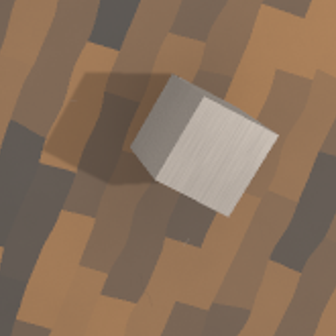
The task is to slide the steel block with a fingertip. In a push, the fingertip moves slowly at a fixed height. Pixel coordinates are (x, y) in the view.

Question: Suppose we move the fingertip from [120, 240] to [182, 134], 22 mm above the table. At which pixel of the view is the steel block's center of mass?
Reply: [199, 141]

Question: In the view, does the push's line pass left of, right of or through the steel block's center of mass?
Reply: Left of it

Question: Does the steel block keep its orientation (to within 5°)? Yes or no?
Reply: No
